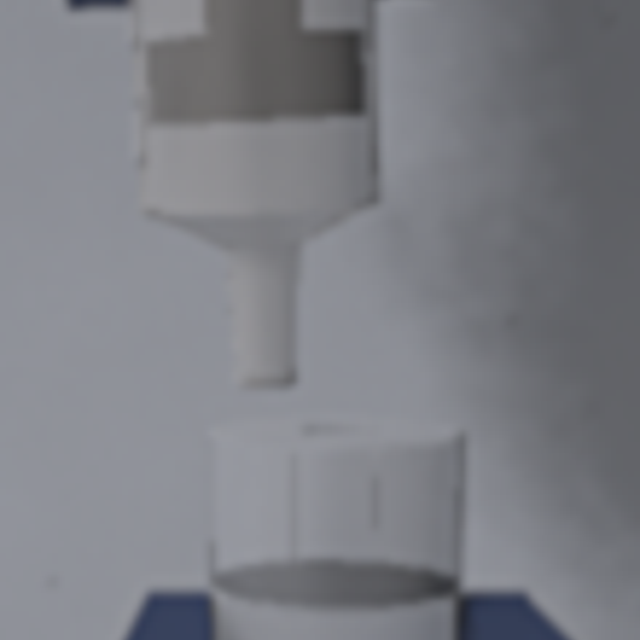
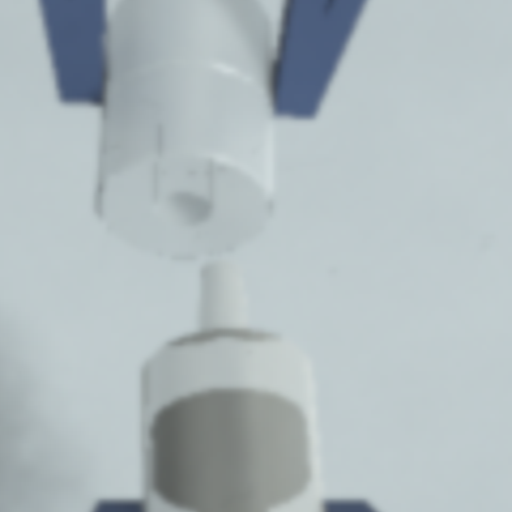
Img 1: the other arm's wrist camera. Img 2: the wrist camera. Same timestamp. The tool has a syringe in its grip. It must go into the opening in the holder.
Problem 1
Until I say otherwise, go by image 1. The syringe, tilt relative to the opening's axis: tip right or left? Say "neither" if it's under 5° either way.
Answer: neither
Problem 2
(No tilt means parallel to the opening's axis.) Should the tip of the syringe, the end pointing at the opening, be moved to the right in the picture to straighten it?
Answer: No
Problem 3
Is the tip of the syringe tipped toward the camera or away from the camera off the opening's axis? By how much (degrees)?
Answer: away, 3.1°
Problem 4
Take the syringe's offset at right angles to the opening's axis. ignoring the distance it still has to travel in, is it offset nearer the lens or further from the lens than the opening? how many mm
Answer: further from the lens, 6.9 mm
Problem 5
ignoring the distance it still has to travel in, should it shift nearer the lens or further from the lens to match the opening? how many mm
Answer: nearer the lens, 6.9 mm
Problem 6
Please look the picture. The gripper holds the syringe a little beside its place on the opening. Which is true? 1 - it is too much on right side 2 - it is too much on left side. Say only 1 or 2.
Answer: 2
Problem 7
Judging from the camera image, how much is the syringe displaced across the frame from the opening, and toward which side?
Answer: 5.2 mm toward the left
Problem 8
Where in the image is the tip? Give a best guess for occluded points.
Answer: (266, 384)
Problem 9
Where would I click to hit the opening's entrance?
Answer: (337, 429)
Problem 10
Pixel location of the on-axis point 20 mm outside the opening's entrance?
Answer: (341, 148)
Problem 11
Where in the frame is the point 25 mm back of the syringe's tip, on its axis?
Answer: (254, 44)
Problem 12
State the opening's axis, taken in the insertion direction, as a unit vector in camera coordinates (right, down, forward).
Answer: [0.00, 0.98, 0.17]
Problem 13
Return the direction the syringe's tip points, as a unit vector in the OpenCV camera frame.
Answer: [0.05, 0.97, 0.22]
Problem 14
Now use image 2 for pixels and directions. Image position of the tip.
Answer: (220, 272)
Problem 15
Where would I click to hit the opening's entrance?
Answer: (183, 209)
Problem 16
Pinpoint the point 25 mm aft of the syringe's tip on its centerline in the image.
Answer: (230, 475)
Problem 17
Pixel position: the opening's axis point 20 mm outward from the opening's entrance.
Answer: (178, 376)
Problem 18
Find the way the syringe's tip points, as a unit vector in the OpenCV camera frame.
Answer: [-0.01, -0.89, 0.46]
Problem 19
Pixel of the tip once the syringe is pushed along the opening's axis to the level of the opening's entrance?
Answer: (220, 251)
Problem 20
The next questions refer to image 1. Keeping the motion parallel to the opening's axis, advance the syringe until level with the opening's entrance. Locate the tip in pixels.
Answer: (266, 418)
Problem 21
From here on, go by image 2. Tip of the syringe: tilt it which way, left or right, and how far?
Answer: 3.0° to the right
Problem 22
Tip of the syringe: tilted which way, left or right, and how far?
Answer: 3.0° to the left
